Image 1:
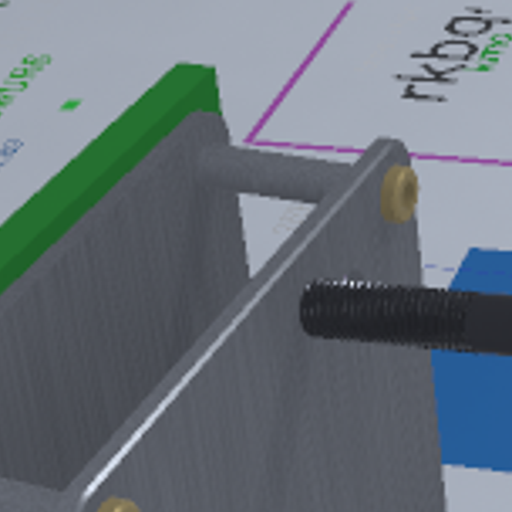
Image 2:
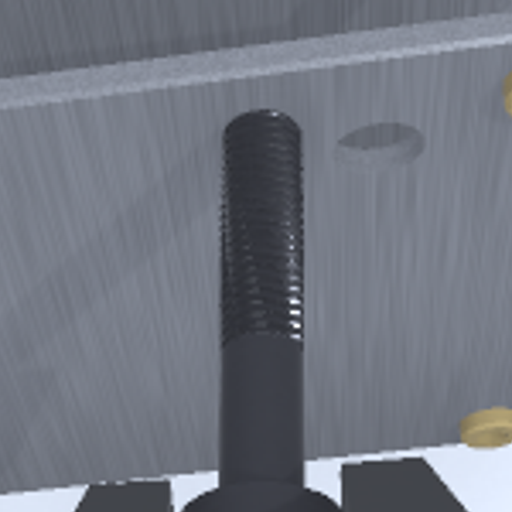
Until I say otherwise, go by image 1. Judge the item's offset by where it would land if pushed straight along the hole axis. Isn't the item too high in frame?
No

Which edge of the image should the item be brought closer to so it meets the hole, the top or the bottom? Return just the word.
top

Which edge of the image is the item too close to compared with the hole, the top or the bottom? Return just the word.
bottom

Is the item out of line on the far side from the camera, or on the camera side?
On the camera side, 10 mm.

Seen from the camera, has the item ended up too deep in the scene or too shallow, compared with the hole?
Too shallow

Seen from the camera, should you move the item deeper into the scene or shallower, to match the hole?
Deeper

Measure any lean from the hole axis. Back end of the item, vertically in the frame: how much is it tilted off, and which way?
4°, up

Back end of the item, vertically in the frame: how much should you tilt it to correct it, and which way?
4°, down

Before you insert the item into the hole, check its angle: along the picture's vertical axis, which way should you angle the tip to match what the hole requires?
Up

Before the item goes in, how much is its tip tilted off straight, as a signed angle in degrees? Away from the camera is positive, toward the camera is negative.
+9°

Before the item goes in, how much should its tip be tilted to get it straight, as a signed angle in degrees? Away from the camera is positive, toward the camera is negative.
-9°

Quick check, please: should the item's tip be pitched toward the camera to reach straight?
Yes
